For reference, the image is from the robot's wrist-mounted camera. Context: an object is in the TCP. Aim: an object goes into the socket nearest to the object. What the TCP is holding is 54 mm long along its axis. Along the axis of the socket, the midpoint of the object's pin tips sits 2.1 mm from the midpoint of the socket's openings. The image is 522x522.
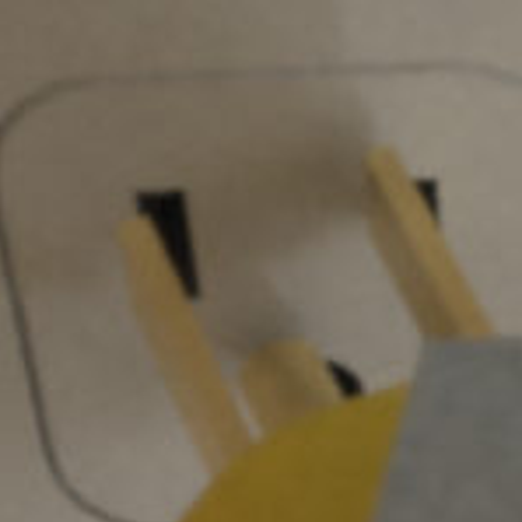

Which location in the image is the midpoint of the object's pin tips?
[267, 290]

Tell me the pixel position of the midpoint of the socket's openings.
[302, 315]

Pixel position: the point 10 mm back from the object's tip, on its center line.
[337, 431]

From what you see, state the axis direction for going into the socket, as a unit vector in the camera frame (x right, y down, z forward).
[-0.11, -0.74, 0.67]

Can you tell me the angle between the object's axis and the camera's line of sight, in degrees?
50

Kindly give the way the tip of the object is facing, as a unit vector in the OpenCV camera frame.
[-0.43, -0.76, 0.49]

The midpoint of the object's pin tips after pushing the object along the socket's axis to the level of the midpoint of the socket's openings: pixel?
[267, 264]

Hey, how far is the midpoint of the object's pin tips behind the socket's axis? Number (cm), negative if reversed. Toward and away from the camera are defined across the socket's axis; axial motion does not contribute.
-0.35

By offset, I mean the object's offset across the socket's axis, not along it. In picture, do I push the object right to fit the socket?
Yes

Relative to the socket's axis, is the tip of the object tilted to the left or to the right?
Left

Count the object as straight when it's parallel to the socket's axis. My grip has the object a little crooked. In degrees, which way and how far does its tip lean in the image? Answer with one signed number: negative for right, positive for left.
21°

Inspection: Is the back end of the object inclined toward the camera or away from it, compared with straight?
The back end is inclined 6° away from the camera.

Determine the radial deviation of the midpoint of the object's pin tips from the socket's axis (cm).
0.39
